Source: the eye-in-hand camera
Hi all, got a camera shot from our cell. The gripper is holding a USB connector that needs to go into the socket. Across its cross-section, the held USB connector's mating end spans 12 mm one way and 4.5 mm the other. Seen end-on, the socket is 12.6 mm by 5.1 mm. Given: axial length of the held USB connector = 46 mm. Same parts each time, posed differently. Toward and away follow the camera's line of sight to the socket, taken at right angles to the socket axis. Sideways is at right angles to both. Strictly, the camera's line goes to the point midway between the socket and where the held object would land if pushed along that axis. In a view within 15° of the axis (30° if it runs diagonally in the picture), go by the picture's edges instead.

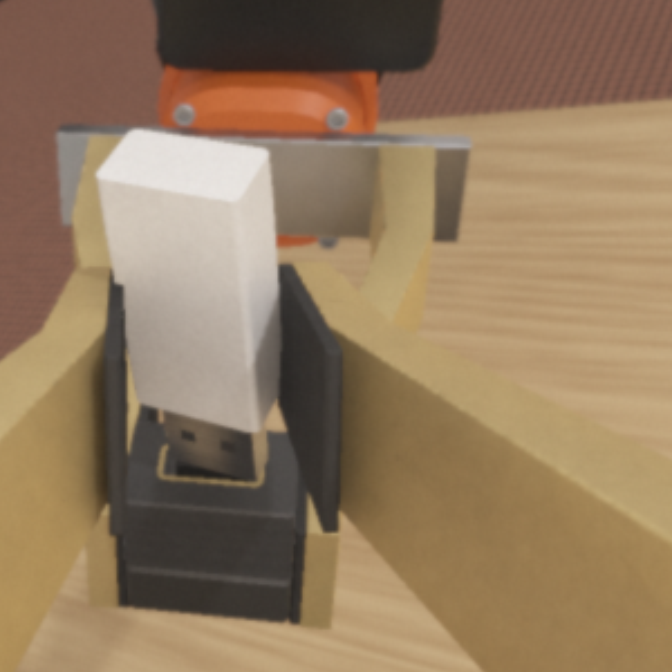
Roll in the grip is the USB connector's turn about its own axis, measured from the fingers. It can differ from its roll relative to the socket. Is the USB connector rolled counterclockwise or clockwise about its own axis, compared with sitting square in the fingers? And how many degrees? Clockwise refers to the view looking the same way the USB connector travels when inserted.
Clockwise, 26 deg
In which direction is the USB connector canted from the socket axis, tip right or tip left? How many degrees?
Right, 5 deg
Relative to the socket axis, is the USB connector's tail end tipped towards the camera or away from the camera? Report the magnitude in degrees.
Towards, 2 deg
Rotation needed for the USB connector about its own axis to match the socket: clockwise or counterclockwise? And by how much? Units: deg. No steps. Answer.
Counterclockwise, 18 deg
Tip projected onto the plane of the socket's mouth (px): (218, 481)
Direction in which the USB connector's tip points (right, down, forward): [0.15, 0.75, 0.65]

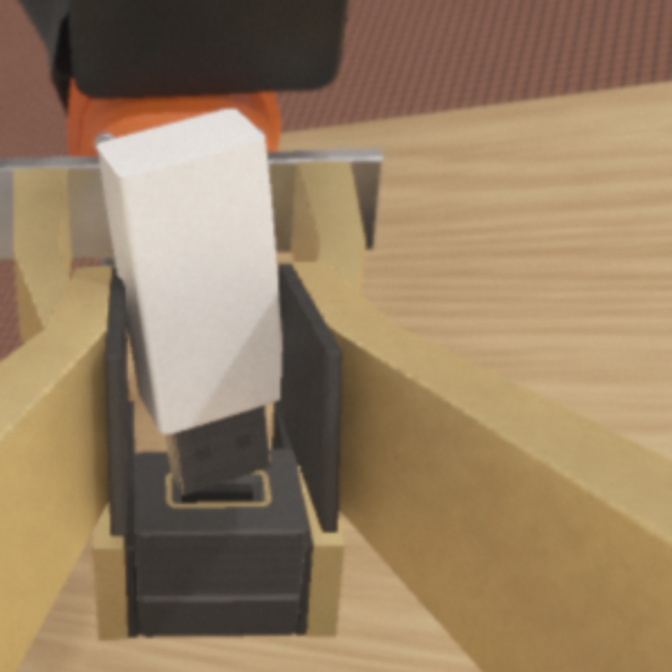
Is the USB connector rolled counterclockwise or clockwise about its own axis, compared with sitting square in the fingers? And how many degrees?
Counterclockwise, 17 deg
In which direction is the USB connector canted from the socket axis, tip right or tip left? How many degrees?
Right, 7 deg
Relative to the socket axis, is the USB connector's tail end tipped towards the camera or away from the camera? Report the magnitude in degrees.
Away, 5 deg
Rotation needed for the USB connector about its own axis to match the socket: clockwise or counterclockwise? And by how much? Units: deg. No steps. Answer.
Clockwise, 17 deg
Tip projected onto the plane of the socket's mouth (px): (219, 523)
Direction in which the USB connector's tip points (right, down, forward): [0.15, 0.83, 0.53]

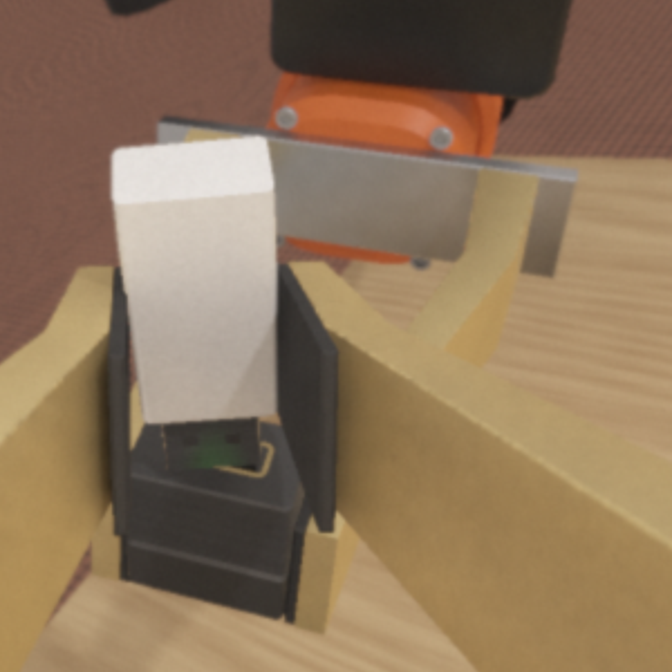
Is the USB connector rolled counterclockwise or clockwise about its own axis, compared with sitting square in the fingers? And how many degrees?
0 deg
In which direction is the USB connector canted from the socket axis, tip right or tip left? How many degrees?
Right, 3 deg
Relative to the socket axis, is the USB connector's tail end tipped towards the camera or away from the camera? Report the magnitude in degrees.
Towards, 6 deg
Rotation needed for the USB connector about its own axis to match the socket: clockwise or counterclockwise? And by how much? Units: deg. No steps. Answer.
Clockwise, 19 deg
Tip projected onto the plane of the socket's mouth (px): (212, 473)
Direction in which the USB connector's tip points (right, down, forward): [0.11, 0.72, 0.68]

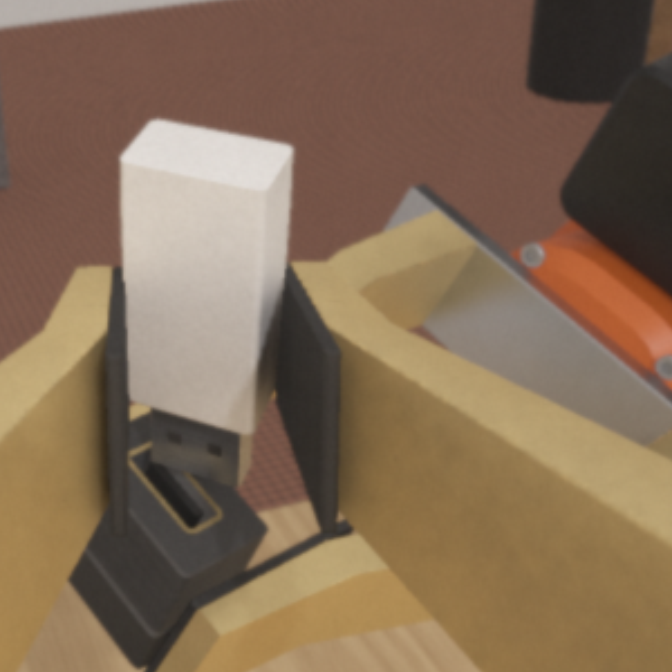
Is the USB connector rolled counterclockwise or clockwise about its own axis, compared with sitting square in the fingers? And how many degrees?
Clockwise, 24 deg
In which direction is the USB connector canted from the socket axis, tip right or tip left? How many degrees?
Right, 17 deg
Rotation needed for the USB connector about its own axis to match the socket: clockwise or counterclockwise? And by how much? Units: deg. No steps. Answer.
Clockwise, 27 deg
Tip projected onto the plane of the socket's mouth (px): (195, 475)
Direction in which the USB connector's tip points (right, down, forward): [0.04, 0.78, 0.62]

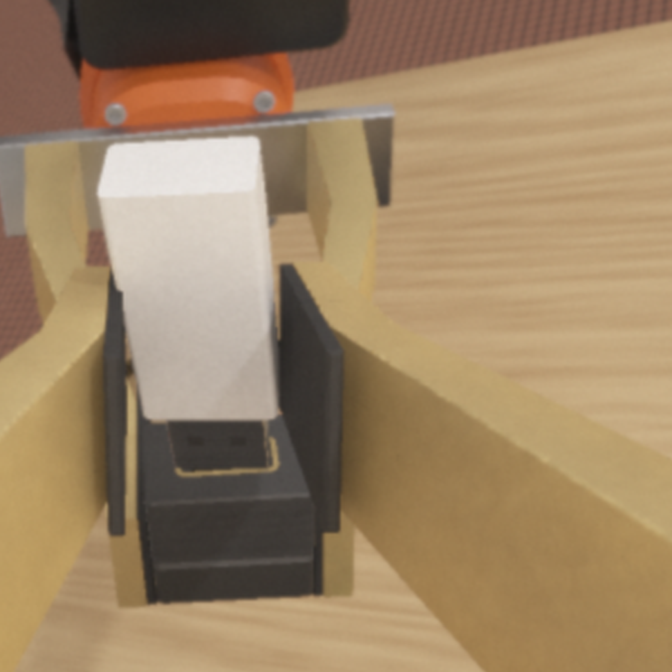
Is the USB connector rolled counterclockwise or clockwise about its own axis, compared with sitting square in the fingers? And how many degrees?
Clockwise, 8 deg
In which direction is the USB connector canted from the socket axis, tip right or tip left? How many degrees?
Right, 4 deg
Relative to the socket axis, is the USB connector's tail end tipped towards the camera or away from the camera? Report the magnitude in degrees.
Towards, 2 deg
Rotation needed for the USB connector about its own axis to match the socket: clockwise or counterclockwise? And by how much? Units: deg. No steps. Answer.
Counterclockwise, 8 deg
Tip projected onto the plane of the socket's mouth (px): (224, 494)
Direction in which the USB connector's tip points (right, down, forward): [0.17, 0.73, 0.66]

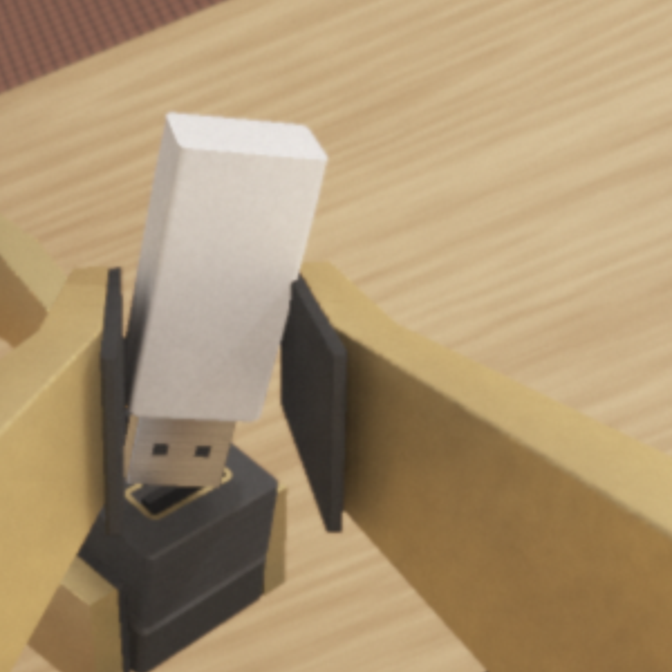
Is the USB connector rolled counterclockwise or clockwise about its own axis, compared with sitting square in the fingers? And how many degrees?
Counterclockwise, 8 deg
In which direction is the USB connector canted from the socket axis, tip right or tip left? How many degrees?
Left, 6 deg
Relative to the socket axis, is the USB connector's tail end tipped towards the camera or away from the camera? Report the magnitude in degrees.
Away, 6 deg
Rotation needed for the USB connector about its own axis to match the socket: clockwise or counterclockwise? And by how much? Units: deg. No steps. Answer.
Counterclockwise, 32 deg
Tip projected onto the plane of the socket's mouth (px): (168, 494)
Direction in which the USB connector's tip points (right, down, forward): [-0.14, 0.86, 0.50]

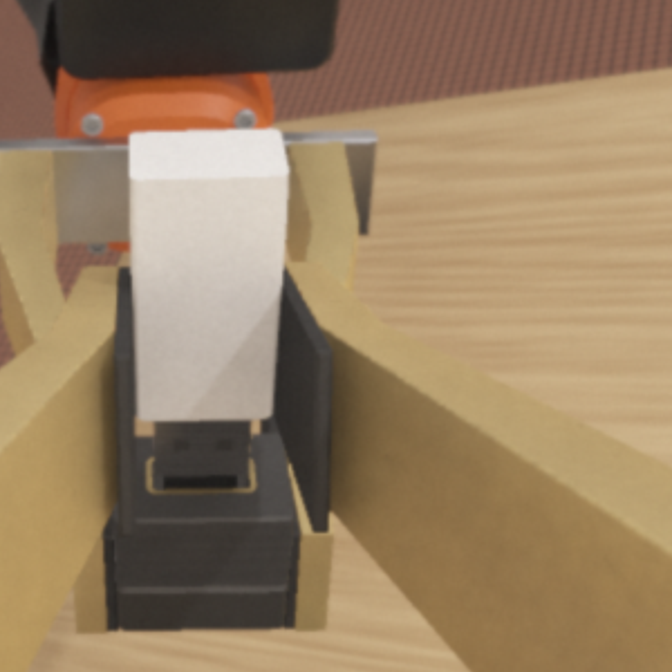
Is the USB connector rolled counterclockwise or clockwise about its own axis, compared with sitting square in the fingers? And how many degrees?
0 deg
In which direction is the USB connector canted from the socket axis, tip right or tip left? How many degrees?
0 deg
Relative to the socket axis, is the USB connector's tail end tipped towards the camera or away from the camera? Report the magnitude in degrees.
0 deg
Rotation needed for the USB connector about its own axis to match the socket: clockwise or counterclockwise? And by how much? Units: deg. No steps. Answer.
0 deg
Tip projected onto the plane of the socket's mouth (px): (200, 474)
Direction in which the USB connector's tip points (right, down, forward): [0.04, 0.78, 0.62]

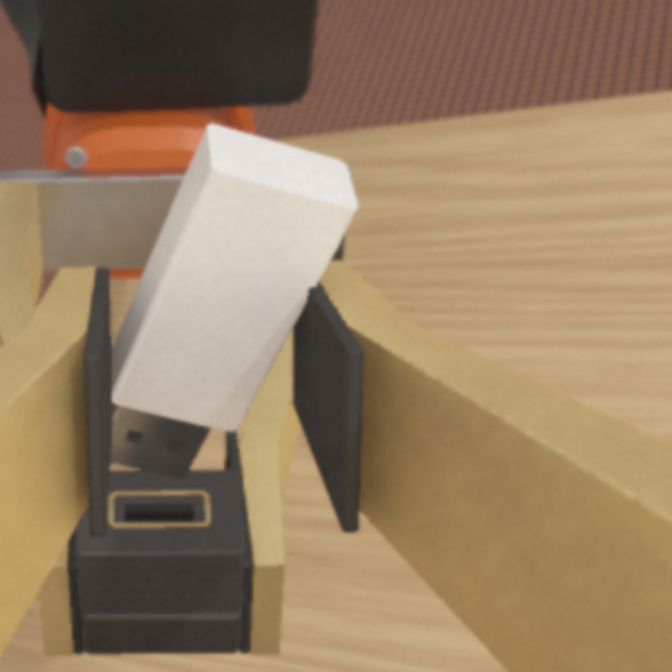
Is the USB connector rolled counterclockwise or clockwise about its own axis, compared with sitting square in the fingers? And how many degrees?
0 deg
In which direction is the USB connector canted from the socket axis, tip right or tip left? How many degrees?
Left, 20 deg
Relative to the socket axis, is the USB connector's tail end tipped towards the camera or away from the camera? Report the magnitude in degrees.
0 deg
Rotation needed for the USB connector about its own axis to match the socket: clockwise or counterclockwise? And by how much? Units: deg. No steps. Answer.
0 deg
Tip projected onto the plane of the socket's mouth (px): (141, 528)
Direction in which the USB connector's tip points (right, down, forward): [-0.30, 0.74, 0.60]
